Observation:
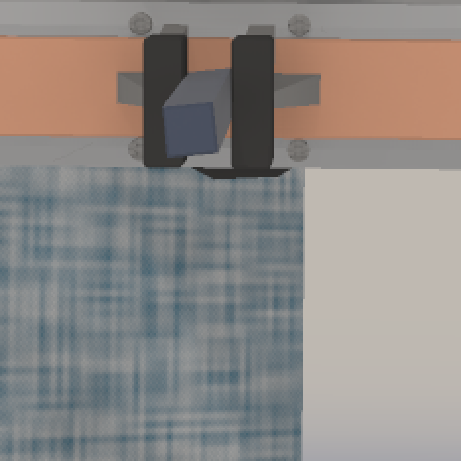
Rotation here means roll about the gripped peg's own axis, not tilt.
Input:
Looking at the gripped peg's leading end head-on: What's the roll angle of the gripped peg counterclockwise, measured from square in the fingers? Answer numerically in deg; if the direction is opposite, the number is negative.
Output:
6
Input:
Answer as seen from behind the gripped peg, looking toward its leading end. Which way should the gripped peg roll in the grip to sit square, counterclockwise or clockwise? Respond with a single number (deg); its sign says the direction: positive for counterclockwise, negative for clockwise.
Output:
6
